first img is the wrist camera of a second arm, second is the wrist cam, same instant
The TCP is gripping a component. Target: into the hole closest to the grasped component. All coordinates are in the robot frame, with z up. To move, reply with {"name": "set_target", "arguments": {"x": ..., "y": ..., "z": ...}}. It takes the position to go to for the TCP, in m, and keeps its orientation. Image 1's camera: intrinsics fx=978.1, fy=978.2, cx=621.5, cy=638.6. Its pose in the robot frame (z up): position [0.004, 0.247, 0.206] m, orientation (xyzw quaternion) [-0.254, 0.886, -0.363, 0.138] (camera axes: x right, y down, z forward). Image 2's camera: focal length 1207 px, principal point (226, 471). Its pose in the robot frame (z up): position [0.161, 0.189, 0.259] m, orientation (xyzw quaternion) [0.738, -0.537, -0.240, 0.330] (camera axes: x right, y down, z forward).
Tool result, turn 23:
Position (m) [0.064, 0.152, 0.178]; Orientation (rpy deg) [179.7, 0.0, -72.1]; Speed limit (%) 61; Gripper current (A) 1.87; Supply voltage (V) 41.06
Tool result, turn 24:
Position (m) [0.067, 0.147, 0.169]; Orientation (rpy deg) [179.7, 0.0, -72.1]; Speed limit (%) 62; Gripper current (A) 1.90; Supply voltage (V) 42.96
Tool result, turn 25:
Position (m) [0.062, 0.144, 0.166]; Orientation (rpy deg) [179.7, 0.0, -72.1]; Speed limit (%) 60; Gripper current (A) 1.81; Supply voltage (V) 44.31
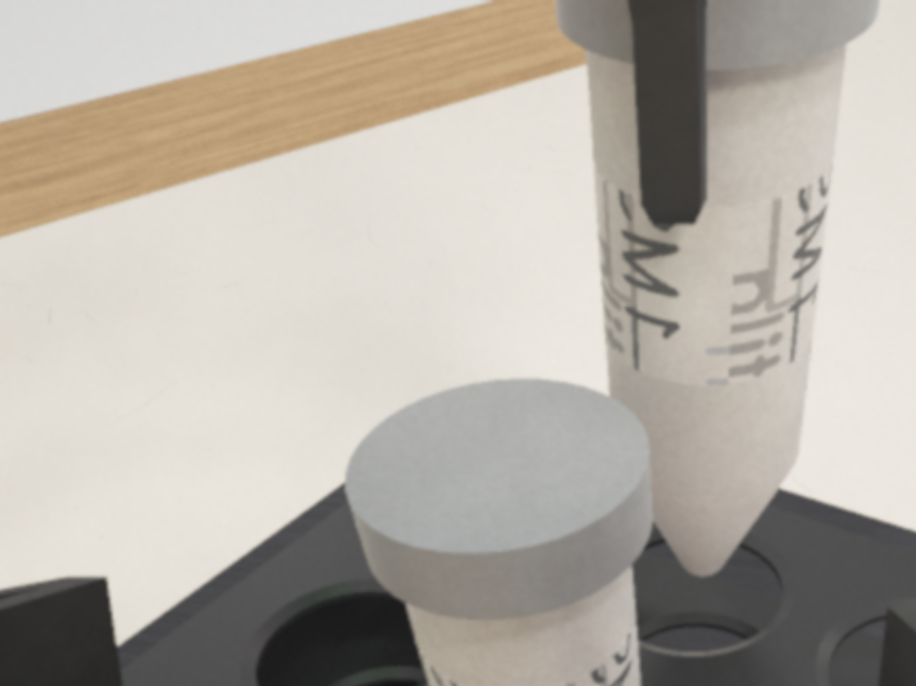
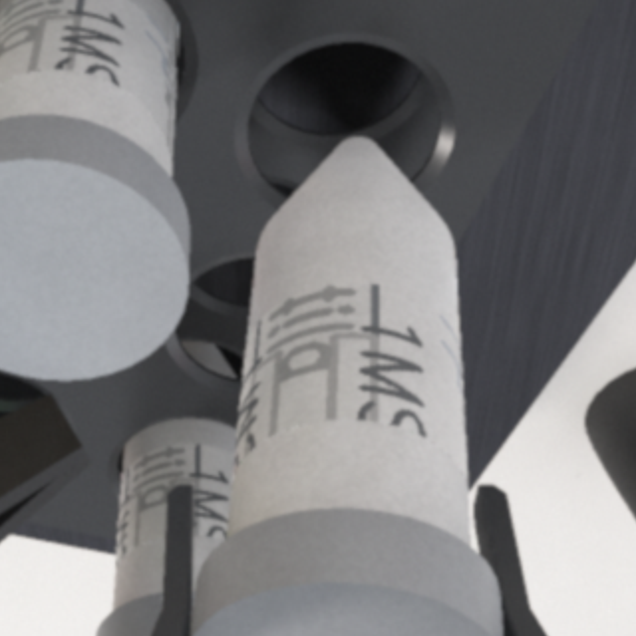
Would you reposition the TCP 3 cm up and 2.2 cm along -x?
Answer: {"name": "set_target", "arguments": {"x": 0.040, "y": 0.144, "z": 0.196}}
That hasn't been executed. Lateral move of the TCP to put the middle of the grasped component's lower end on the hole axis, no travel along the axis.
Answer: {"name": "set_target", "arguments": {"x": 0.063, "y": 0.146, "z": 0.166}}
